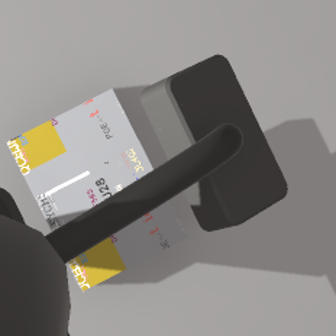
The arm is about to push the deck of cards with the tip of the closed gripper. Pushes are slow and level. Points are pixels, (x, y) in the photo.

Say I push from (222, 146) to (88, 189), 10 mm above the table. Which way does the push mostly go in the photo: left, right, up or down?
left

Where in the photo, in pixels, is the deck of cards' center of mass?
(97, 188)

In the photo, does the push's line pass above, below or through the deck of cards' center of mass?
Through it

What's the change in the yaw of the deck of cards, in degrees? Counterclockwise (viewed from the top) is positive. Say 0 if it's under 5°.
0
